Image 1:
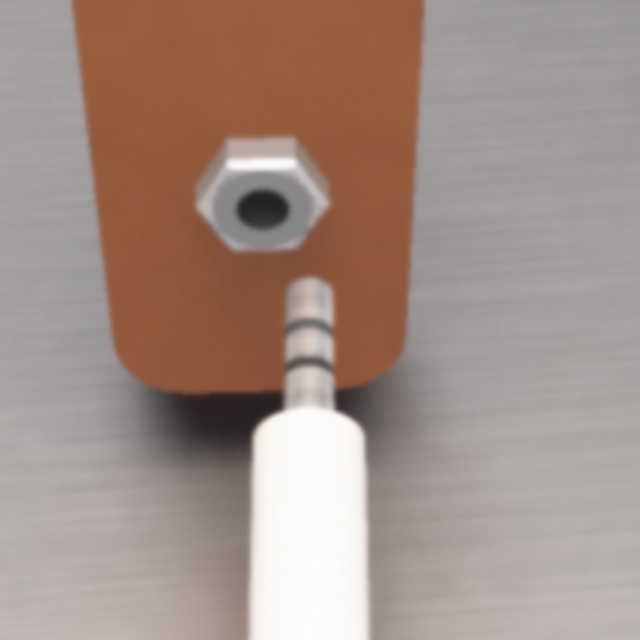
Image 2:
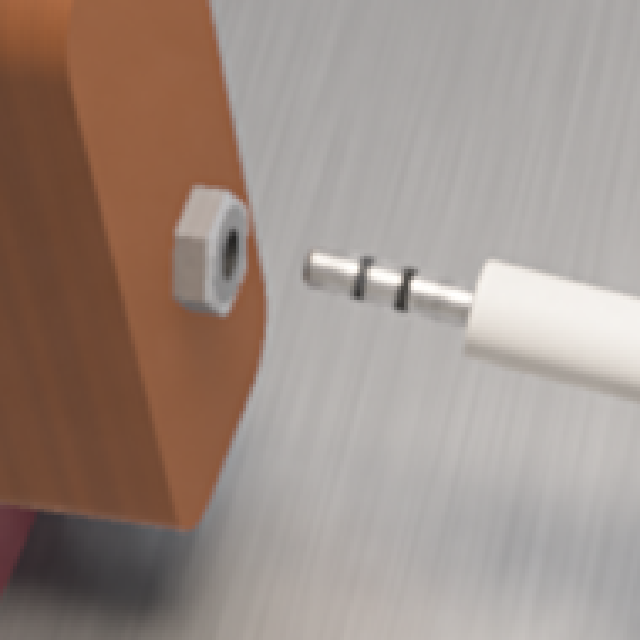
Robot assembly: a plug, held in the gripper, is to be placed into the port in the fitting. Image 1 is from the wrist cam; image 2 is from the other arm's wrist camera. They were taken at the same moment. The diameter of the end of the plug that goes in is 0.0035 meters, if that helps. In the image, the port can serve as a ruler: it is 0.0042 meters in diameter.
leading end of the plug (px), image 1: (308, 287)
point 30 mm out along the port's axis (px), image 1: (269, 511)
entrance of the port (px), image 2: (230, 254)
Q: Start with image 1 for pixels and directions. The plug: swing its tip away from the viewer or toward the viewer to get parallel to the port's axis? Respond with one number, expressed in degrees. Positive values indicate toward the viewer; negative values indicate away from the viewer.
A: -9
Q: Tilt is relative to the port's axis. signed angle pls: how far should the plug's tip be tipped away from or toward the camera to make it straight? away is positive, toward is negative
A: +9°
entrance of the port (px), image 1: (262, 209)
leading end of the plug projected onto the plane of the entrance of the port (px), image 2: (249, 256)
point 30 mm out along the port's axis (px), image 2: (606, 304)
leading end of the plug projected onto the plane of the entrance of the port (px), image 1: (306, 246)
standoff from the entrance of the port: 4.8 mm
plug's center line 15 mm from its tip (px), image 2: (490, 312)
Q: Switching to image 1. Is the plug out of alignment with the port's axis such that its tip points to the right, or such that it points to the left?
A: right
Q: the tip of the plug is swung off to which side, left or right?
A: right
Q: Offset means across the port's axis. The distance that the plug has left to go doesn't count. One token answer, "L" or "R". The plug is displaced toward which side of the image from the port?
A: R
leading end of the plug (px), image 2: (307, 263)
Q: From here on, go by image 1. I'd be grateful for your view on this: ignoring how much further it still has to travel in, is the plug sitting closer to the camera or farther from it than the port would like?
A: farther
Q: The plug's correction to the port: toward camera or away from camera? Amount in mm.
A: Toward camera, 3.9 mm.
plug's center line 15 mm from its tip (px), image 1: (308, 453)
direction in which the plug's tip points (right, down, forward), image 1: [0.00, -0.81, 0.59]
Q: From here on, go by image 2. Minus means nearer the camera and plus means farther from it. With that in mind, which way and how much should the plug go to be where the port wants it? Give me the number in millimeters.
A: -5.1 mm
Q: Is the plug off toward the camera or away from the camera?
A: away from the camera
